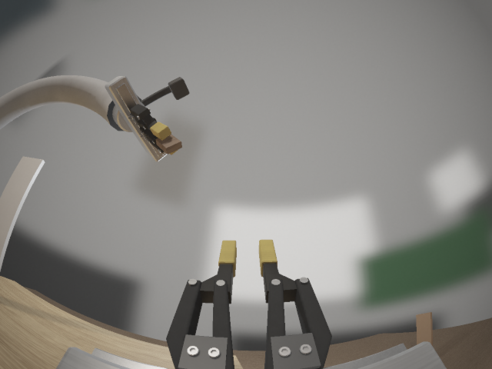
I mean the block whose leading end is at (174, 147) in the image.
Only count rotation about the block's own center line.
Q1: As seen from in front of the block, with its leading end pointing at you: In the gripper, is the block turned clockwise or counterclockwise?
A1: clockwise
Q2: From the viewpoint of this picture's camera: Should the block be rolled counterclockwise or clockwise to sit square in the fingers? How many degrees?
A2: counterclockwise, 17 degrees
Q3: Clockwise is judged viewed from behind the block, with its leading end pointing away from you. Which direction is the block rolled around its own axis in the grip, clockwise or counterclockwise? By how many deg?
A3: counterclockwise, 17 degrees
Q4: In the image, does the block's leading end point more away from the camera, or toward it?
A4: toward
